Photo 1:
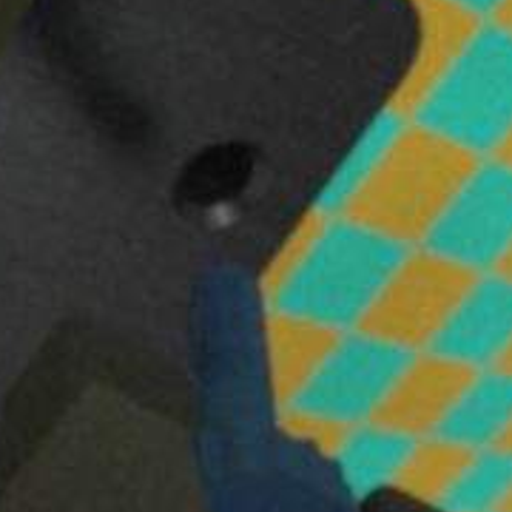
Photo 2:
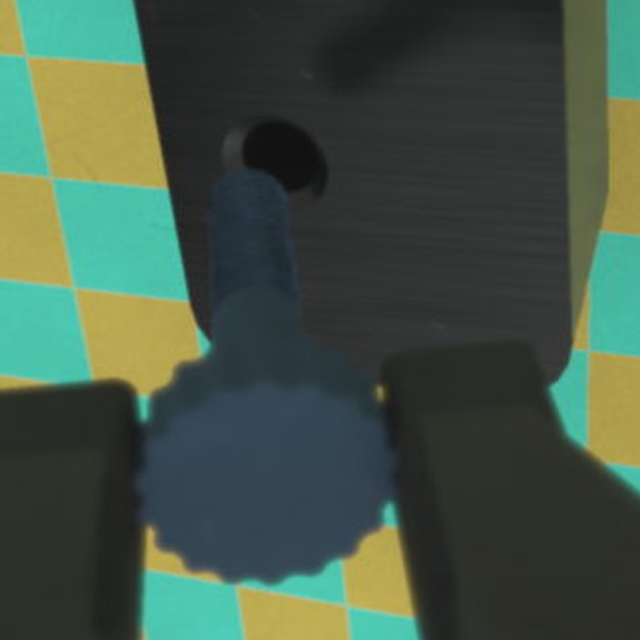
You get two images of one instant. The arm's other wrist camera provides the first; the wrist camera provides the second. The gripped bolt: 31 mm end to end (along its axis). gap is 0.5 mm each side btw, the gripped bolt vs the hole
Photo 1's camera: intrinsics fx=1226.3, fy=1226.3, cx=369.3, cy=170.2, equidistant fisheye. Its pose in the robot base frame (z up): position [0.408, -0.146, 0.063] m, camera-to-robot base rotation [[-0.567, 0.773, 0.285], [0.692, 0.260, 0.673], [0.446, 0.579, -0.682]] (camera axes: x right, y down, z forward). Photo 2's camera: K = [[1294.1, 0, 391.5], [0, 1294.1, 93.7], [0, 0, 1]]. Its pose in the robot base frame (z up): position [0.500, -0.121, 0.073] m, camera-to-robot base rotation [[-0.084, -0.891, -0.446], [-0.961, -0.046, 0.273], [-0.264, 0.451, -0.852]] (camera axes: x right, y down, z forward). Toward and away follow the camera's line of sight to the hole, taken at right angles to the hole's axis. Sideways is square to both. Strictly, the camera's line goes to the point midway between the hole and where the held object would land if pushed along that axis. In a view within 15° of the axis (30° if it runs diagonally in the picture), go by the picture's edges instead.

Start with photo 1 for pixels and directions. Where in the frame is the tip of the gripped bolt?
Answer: (226, 294)
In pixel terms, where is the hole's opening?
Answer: (222, 184)
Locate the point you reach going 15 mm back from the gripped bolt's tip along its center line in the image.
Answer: (234, 404)
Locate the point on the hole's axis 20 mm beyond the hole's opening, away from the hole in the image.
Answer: (317, 337)
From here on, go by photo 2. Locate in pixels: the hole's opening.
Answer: (274, 165)
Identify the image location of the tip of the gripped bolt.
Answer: (248, 201)
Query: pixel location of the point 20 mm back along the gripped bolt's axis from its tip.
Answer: (260, 365)
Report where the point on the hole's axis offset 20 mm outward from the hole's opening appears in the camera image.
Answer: (179, 303)
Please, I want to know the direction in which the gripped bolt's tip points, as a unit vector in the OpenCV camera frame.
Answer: [-0.14, -0.43, 0.89]
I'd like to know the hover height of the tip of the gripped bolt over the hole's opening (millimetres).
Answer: 12
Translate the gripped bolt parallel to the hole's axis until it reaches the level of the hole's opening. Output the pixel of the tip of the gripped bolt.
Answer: (297, 129)
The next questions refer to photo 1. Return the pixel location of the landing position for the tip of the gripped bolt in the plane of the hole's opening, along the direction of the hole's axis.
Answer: (178, 209)
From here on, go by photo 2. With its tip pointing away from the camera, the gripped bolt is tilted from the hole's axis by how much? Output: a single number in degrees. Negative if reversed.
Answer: 14
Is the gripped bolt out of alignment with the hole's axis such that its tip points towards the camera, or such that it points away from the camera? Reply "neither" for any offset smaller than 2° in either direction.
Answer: Away
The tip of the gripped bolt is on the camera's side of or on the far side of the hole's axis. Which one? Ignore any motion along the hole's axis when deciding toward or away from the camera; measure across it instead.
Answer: Camera's side
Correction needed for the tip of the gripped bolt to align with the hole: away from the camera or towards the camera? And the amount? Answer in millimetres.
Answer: 4 mm away
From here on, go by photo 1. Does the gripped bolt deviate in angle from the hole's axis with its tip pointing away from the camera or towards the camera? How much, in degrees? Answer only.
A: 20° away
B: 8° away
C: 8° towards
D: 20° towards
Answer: A
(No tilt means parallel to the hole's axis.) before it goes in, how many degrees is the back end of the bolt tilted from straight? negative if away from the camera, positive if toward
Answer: +20°
